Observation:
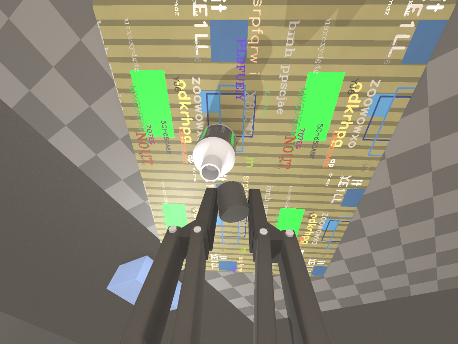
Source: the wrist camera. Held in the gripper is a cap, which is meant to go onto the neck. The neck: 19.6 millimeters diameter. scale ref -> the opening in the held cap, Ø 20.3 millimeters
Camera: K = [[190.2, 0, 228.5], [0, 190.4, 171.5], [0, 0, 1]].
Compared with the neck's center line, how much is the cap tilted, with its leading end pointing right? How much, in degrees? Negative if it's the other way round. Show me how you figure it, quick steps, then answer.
Leading end at (229,190)
20 mm back along its center line: (234,210)
If it were straight, that would be at (228,206)
The difference has a component of 6.5 px right
At about 1.3 px/mm, that's 6.5 / 1.3 = 5.0 mm
Its tail end leans asin(5.0 / 20) = 14° that way, so its leading end points left
Answer: -14
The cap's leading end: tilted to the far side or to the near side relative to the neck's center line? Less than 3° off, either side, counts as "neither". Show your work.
Leading end at (229,190)
20 mm back along its center line: (234,210)
If it were straight, that would be at (228,206)
The difference has a component of 3.6 px to the far side
At about 0.97 px/mm, that's 3.6 / 0.97 = 3.7 mm
Its tail end leans asin(3.7 / 20) = 11° that way, so its leading end points to the near side
Answer: Near side
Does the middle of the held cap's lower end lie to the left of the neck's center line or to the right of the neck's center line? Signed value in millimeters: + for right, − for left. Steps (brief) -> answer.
Leading end at (229,190), neck at (210,172)
Gap along the axis ≈ 18.1 mm
Pushed straight on, it lands at (230,178)
Its miss has a component of 21.2 px right
Scale that way ≈ 1.08 px/mm
Offset = 21.2 / 1.08 = 19.6 mm
Answer: 19.6
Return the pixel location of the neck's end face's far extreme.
(209,181)
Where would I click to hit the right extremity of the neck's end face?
(220,174)
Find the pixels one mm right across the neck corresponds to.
1.1
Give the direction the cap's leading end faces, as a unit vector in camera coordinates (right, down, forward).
[-0.17, -0.70, 0.69]
